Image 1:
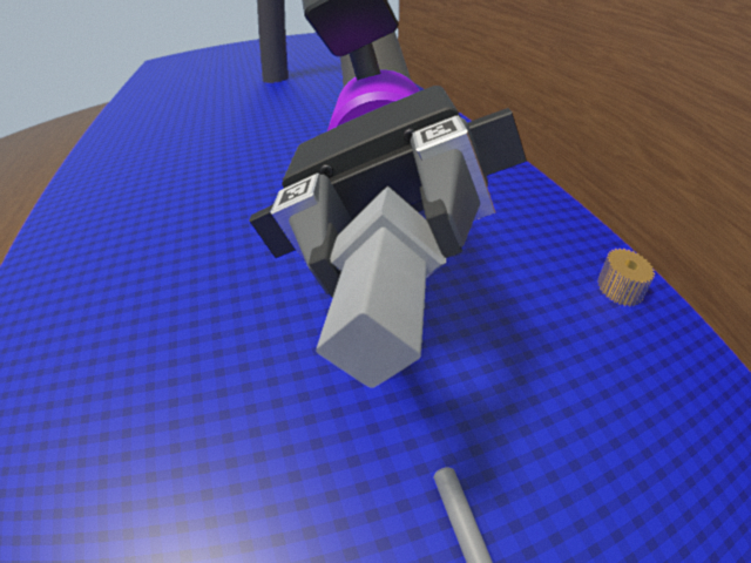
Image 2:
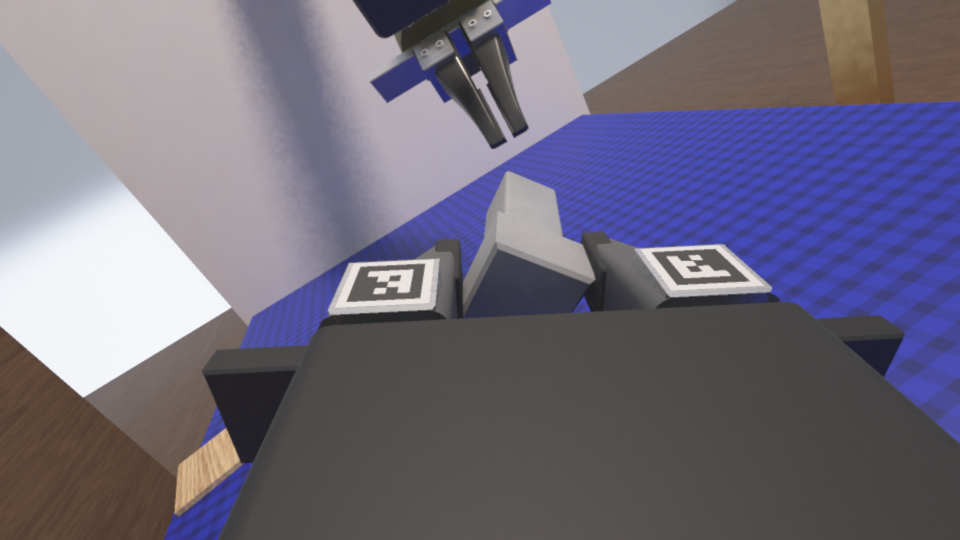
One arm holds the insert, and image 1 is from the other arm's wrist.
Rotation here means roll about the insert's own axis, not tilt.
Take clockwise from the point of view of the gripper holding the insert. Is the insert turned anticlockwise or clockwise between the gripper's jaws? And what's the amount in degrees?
Clockwise, 24°

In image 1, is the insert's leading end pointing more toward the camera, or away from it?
Toward
